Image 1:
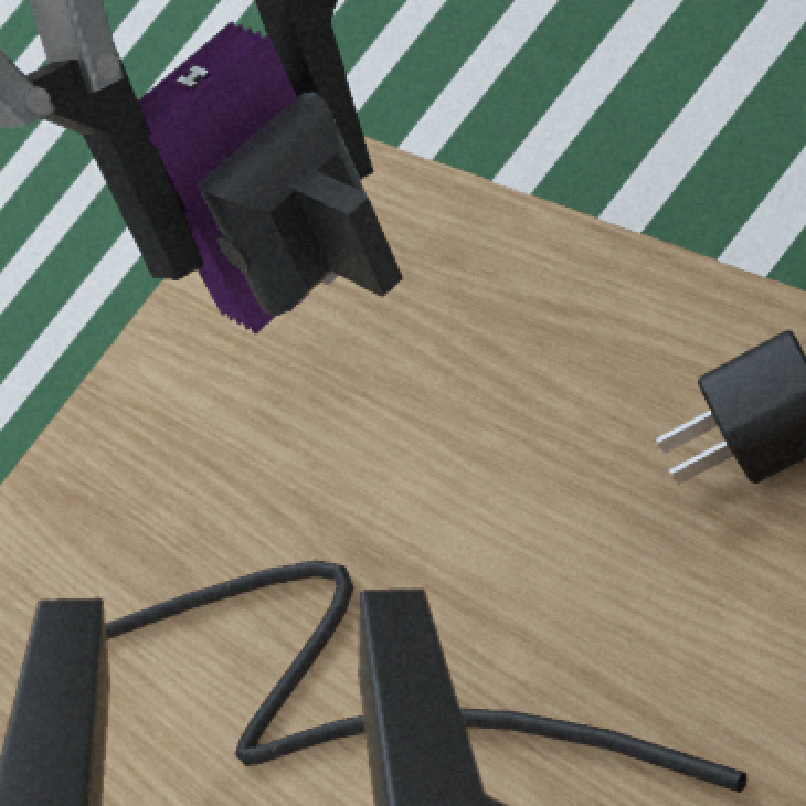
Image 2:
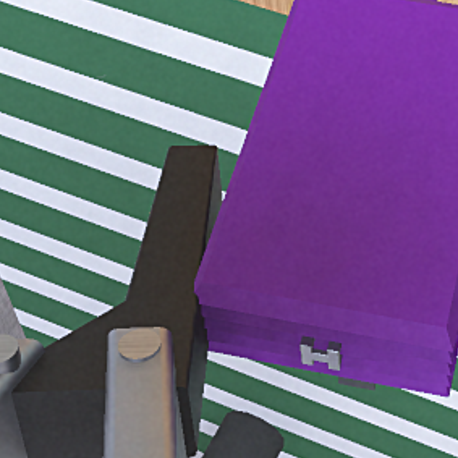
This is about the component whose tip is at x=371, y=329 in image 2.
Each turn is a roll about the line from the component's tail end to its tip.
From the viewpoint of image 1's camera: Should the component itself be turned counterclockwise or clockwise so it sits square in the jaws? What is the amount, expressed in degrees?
Clockwise, 14.3 degrees
